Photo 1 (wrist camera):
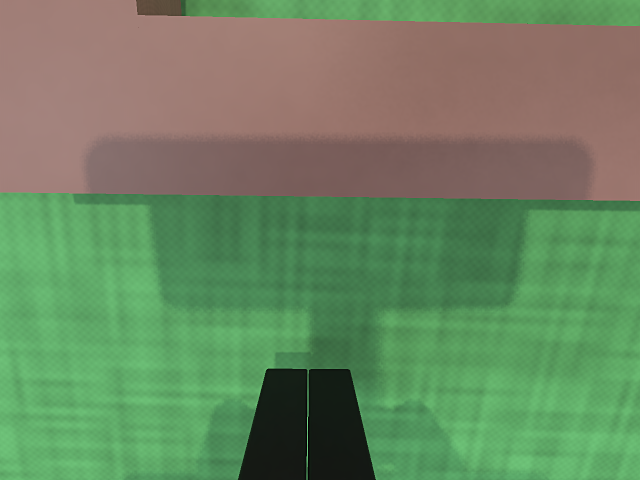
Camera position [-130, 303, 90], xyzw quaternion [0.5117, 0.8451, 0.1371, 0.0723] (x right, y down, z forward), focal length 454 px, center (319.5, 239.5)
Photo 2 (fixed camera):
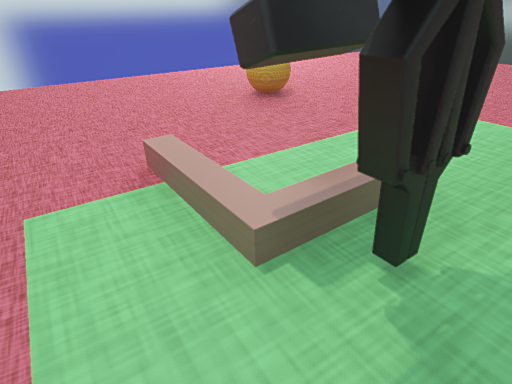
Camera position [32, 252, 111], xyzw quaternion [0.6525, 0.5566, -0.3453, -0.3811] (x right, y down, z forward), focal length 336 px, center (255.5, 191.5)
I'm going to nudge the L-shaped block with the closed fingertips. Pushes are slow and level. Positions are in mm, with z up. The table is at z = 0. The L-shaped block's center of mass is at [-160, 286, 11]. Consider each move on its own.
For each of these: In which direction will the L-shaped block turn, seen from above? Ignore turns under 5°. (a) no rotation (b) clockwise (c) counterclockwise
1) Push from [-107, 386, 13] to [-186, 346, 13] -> c
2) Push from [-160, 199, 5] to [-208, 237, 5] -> b
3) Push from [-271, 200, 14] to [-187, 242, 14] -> c
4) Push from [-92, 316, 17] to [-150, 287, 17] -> a
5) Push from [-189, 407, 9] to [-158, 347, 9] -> b
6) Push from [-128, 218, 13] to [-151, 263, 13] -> a
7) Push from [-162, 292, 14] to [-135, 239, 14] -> a
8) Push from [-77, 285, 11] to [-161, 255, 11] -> b
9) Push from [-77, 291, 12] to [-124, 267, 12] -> b
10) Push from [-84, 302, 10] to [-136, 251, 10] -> b
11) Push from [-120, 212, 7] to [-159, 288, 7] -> a
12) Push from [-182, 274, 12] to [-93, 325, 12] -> a
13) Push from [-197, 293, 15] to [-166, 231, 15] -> c
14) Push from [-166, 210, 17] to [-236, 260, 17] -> b
